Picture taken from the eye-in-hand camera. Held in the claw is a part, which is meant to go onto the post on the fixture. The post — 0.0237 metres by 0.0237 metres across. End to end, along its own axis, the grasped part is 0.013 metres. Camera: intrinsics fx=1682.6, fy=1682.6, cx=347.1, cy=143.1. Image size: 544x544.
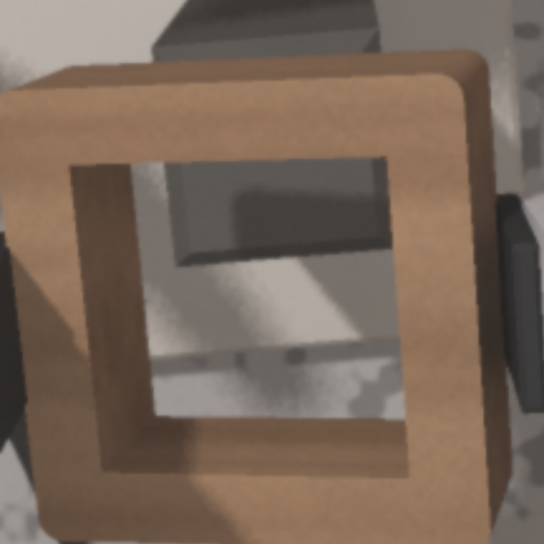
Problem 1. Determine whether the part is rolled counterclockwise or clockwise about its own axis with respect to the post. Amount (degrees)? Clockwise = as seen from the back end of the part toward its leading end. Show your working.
Across its leading end, its midline runs from (264, 57) to (300, 483)
Matched to the post, that would run from (262, 57) to (302, 483)
So it's rolled about 1° clockwise
So: Clockwise, 1°
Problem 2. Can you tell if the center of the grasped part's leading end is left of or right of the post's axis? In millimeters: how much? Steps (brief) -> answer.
Leading end at (282, 275), post at (275, 153)
Gap along the axis ≈ 30.0 mm
Pushed straight on, it lands at (291, 196)
Its miss has a component of 16.0 px right
Scale that way ≈ 9.63 px/mm
Offset = 16.0 / 9.63 = 1.7 mm
So: Right, 1.7 mm
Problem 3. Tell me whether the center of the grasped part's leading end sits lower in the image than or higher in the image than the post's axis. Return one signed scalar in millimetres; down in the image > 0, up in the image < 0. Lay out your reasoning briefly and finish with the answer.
Leading end at (282, 275), post at (275, 153)
Gap along the axis ≈ 30.0 mm
Pushed straight on, it lands at (291, 196)
Its miss has a component of 42.9 px down in the image
Scale that way ≈ 9.4 px/mm
Offset = 42.9 / 9.4 = 4.6 mm
So: 4.6
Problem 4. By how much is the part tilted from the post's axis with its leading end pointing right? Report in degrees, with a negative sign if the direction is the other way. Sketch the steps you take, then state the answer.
Leading end at (282, 275)
10 mm back along its center line: (250, 309)
If it were straight, that would be at (279, 309)
The difference has a component of 29.2 px left
At about 12.35 px/mm, that's 29.2 / 12.35 = 2.4 mm
Its back end leans asin(2.4 / 10) = 14° that way, so its leading end points right
So: 14
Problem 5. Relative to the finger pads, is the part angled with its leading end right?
Yes
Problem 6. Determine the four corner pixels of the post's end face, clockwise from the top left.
(170, 67), (362, 51), (377, 237), (190, 252)
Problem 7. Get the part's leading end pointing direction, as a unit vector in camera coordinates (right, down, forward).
[0.23, -0.20, 0.95]
